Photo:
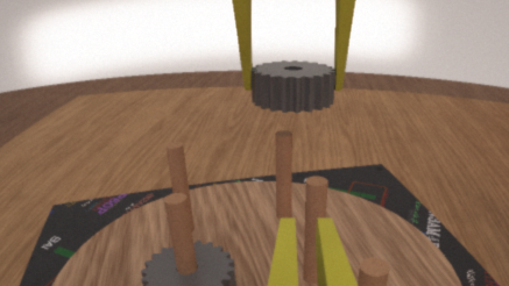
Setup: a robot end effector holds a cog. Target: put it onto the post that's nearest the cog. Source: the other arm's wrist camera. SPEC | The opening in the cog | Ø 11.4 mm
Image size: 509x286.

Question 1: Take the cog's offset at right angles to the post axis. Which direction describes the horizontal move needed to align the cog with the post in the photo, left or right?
Left
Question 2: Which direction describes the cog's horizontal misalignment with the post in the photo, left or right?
Right
